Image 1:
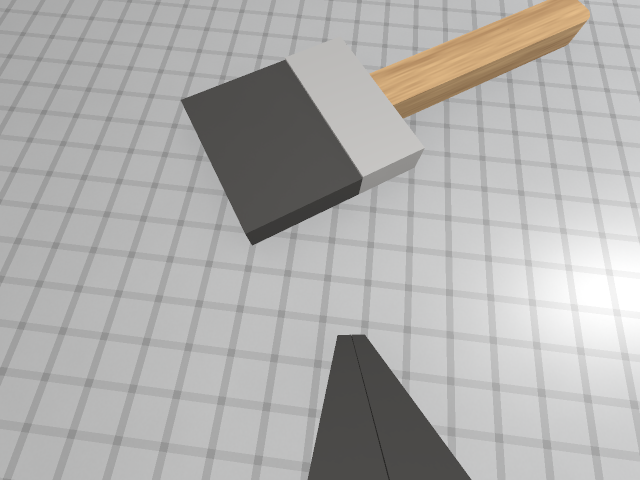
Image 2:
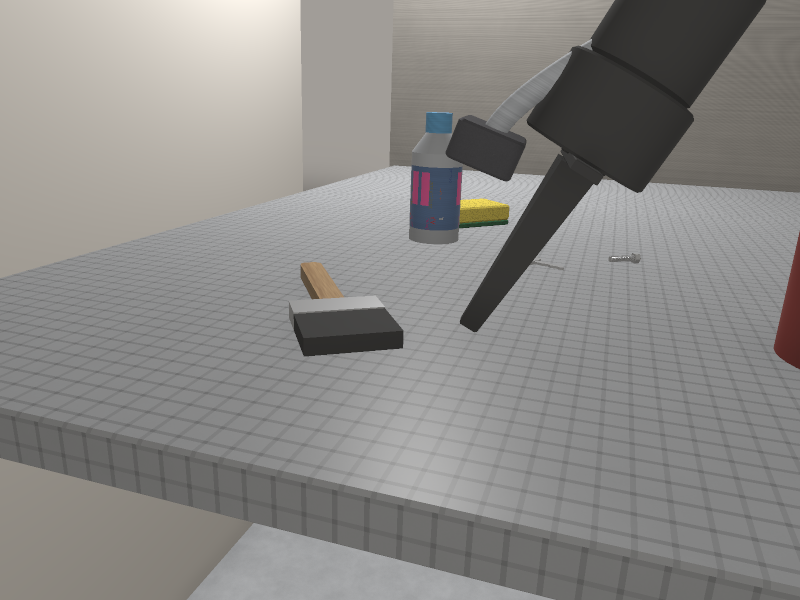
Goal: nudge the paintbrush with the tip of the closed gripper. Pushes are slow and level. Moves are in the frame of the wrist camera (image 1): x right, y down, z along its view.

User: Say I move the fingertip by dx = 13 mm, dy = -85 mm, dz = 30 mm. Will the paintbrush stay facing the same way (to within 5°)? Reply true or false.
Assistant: true

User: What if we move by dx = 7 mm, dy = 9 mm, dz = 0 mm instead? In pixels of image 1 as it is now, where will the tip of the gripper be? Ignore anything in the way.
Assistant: (373, 382)

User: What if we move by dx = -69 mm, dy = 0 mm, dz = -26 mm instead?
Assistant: (59, 392)

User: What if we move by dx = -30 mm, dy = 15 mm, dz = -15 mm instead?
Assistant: (242, 432)
